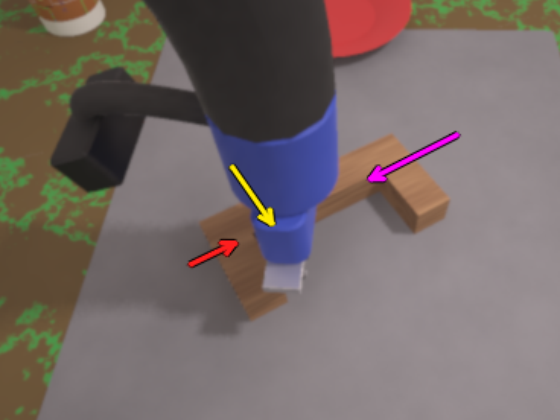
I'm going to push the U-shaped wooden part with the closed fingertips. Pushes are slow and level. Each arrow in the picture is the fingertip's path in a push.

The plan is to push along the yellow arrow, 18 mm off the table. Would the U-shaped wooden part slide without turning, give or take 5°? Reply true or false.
false
